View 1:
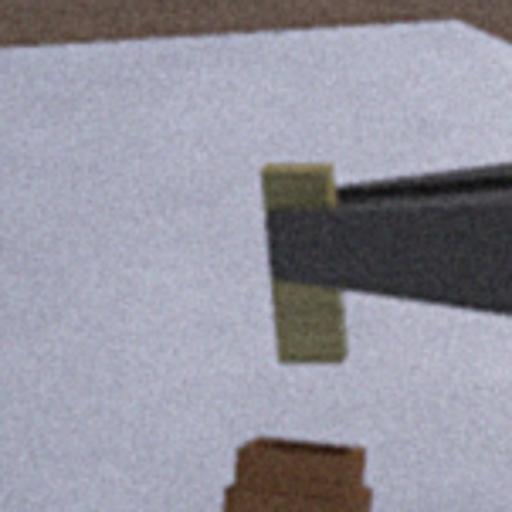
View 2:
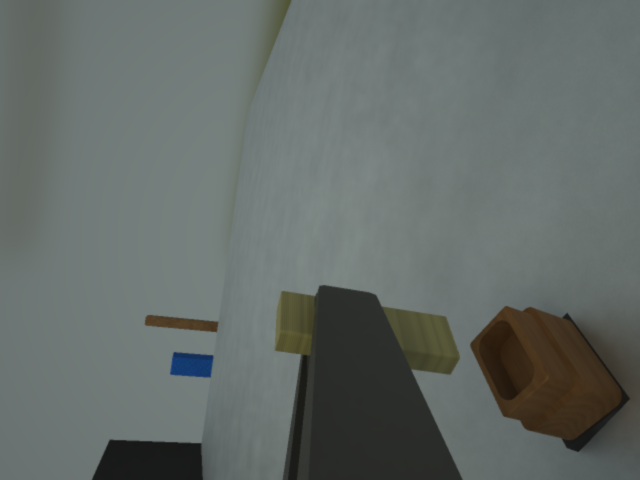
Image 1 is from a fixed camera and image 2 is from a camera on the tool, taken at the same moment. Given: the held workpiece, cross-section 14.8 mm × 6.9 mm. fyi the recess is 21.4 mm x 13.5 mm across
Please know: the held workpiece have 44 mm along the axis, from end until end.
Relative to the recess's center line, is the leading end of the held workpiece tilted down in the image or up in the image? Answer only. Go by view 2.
Up
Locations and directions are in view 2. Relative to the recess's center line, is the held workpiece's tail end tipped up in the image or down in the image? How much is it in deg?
Down, 7.5 degrees
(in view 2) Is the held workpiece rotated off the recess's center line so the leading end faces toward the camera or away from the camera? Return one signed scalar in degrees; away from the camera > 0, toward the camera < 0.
-12.8
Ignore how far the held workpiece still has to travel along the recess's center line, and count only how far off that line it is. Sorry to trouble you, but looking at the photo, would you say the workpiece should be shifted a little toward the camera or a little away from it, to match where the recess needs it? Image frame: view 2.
away
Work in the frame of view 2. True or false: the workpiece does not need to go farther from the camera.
False
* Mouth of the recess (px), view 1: (302, 447)
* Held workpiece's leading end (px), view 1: (313, 358)
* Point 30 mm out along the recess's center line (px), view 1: (311, 313)
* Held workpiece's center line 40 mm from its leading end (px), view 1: (298, 185)
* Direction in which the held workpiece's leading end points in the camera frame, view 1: [0.03, 0.94, 0.33]
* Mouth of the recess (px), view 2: (504, 358)
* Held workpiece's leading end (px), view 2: (448, 344)
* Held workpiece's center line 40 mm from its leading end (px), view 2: (295, 322)
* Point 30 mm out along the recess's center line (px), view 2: (415, 332)
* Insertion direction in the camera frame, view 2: [0.88, 0.31, 0.36]
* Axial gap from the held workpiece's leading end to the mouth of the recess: 20.0 mm
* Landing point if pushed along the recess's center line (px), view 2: (506, 361)
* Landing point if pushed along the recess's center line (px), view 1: (307, 447)
